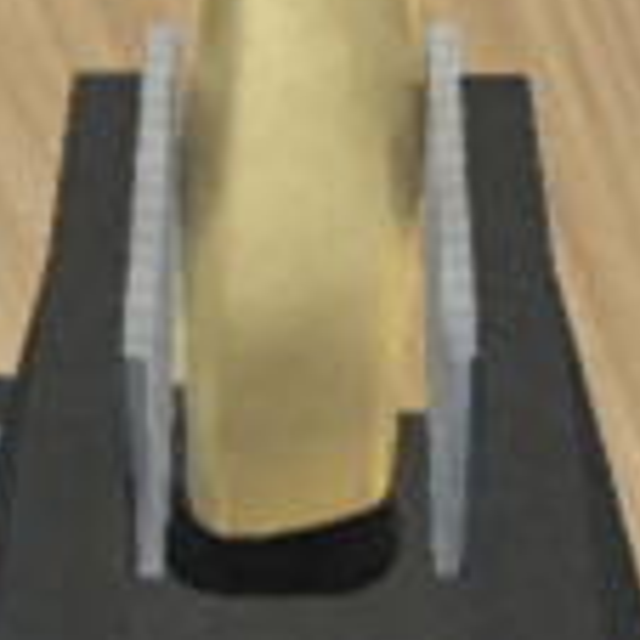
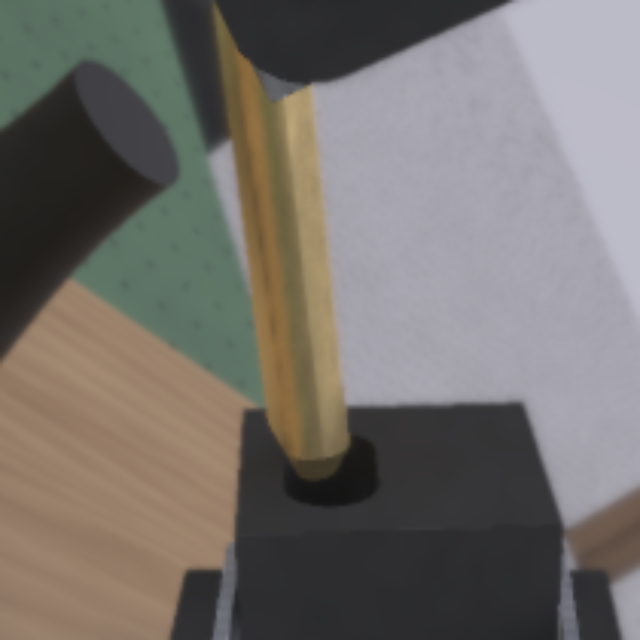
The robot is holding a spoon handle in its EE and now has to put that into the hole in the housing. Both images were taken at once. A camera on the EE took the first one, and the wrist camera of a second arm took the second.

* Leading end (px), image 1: (288,504)
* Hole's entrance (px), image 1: (279,531)
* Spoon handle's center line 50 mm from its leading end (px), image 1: (301,176)
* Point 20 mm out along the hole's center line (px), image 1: (277,435)
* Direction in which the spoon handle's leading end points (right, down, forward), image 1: [-0.03, 0.51, 0.86]
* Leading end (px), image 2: (311,462)
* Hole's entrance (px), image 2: (330,467)
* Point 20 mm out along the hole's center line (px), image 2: (325,304)
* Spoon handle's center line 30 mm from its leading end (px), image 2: (281,209)
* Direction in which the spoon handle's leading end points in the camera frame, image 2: [0.08, 0.85, 0.52]
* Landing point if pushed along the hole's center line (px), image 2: (311,465)
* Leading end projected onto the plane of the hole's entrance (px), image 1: (288,505)
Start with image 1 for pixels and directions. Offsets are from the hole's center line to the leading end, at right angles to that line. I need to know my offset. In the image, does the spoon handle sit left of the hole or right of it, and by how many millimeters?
Right of it, 0.8 mm
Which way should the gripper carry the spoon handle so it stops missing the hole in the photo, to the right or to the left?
It should carry it to the left.
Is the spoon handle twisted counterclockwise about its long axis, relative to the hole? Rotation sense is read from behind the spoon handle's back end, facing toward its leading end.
Yes
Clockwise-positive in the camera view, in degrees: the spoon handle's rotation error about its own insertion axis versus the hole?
-13°
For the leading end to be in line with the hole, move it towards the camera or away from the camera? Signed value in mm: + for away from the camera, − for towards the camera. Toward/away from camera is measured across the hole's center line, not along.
-2.3
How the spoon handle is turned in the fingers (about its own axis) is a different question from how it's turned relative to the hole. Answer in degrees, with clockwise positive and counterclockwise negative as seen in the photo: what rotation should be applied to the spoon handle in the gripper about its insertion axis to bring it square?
+13°
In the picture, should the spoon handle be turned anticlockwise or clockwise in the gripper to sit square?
clockwise
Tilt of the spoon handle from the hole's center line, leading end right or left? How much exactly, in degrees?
Left, 1 degree
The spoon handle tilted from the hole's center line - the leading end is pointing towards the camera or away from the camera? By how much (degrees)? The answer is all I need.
Towards, 4 degrees
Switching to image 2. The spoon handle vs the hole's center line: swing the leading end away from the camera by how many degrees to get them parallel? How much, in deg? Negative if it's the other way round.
1
